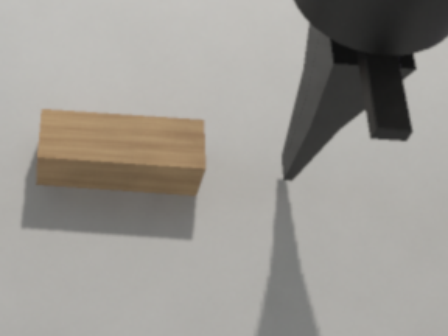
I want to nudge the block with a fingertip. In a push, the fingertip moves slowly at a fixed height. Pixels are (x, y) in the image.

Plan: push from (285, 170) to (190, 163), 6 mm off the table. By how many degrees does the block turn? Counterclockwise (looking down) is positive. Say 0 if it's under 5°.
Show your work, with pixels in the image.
In the image, it goes mostly left.
The center of mass is at (119, 152). Projected to the push's height, it's at (118, 159).
The push's line passes through the center of mass.
Pushing left, through the center of mass, slides it with almost no turn.
Answer: 0
